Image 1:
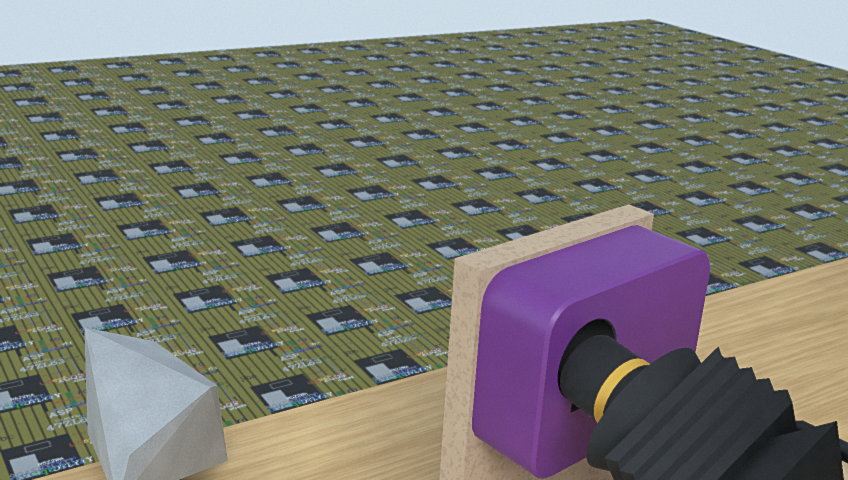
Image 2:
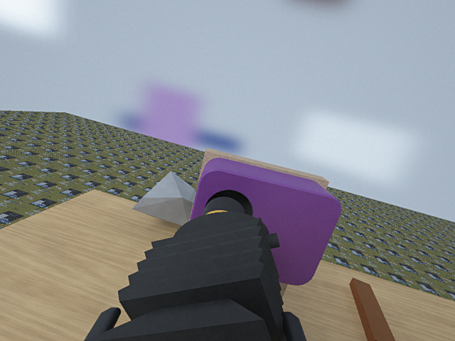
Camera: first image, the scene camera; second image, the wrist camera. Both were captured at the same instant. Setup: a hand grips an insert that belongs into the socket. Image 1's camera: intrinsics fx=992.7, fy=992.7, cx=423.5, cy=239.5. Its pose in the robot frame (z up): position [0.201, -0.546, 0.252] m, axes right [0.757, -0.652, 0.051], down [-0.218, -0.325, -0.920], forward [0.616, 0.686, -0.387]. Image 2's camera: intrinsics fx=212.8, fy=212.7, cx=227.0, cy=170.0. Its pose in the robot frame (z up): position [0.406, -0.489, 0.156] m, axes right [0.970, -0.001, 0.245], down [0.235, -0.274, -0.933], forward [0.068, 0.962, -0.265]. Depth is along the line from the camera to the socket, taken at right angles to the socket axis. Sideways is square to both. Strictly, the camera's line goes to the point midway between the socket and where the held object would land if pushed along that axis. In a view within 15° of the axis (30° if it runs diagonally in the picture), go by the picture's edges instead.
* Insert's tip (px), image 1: (586, 366)
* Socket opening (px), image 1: (587, 359)
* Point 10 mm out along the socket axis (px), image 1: (613, 373)
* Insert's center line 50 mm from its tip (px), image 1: (714, 459)
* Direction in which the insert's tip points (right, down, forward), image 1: [-0.58, -0.42, 0.70]
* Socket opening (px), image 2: (228, 212)
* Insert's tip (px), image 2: (224, 214)
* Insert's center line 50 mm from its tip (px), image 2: (207, 292)
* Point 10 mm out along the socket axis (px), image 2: (228, 221)
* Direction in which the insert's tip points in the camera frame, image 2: [0.10, -0.33, 0.94]
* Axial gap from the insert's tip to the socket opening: 0.001 m
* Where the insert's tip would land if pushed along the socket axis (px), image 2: (224, 213)
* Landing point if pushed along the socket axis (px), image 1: (583, 364)
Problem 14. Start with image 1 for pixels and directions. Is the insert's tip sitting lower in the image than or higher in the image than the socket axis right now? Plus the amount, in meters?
Lower, 0.002 m
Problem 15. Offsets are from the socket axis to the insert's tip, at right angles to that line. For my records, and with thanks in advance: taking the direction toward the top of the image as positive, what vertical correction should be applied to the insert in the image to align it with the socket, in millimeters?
+2 mm
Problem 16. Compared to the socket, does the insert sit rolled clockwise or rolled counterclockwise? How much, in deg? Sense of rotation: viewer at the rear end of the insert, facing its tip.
Counterclockwise, 32°
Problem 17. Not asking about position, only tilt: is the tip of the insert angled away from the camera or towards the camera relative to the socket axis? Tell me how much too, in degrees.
Away, 1°
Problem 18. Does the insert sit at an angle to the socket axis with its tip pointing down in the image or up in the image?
Up
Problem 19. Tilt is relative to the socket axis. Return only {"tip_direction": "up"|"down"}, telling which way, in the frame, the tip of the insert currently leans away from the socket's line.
{"tip_direction": "up"}
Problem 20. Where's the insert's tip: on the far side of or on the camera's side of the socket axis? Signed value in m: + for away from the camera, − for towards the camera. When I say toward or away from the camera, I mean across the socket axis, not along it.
-0.001
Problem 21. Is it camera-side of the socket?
Yes.
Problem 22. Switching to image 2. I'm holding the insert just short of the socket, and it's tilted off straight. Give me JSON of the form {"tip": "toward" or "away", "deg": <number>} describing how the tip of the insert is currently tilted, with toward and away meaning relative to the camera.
{"tip": "toward", "deg": 4}
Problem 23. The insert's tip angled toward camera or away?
toward
